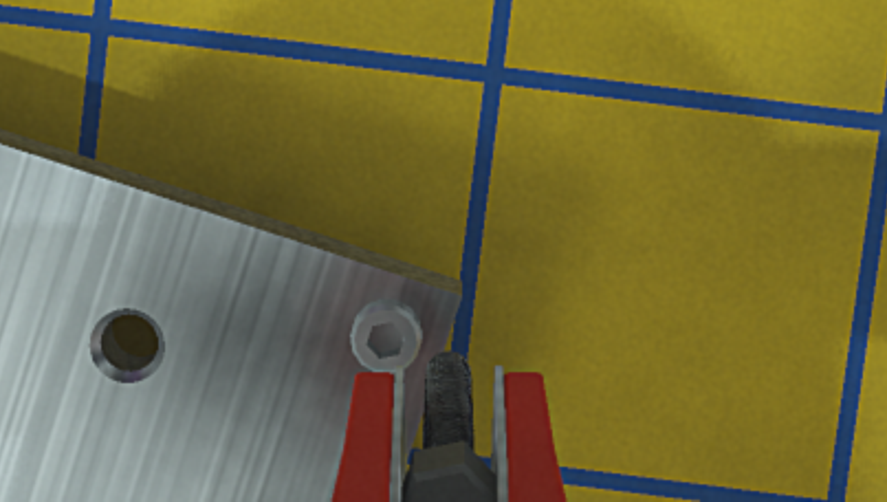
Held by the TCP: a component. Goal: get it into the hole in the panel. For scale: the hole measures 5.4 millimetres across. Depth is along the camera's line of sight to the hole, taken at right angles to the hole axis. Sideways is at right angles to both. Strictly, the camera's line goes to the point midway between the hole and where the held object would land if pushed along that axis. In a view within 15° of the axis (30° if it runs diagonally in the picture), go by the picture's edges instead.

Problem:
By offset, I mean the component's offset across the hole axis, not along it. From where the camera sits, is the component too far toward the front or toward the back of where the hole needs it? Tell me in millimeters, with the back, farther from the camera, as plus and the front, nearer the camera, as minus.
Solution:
-11.9 mm
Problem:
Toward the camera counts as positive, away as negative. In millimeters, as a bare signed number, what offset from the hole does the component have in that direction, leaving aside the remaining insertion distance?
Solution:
11.9
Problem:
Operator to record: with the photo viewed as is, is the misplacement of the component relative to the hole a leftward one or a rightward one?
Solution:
Rightward
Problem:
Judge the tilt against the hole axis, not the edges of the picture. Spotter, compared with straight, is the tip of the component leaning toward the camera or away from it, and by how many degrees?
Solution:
Toward the camera, 2°
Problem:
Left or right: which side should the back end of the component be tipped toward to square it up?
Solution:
Left
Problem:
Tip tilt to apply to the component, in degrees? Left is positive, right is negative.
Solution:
-2°
